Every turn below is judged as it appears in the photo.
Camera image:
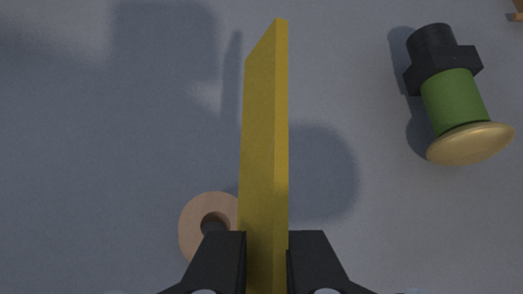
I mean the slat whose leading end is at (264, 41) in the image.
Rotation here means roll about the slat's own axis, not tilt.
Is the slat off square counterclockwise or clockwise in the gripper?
Clockwise
